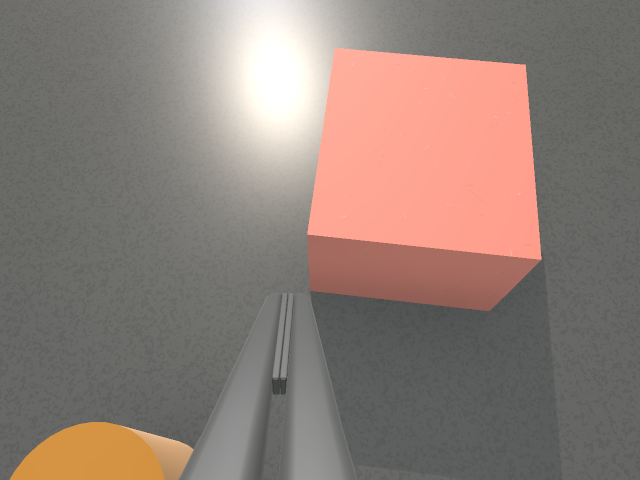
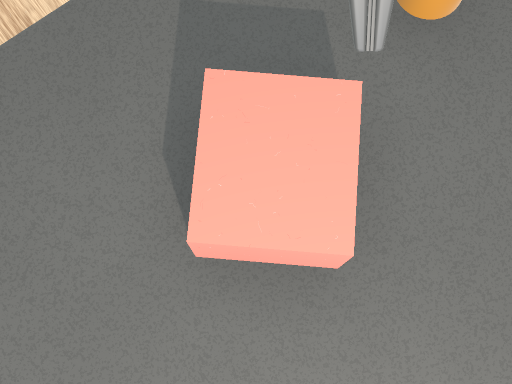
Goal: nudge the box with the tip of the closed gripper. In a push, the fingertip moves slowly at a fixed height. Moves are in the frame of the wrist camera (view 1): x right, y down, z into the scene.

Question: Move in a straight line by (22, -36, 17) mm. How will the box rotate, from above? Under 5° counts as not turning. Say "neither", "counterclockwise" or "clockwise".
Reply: clockwise

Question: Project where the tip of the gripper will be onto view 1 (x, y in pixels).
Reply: (355, 191)
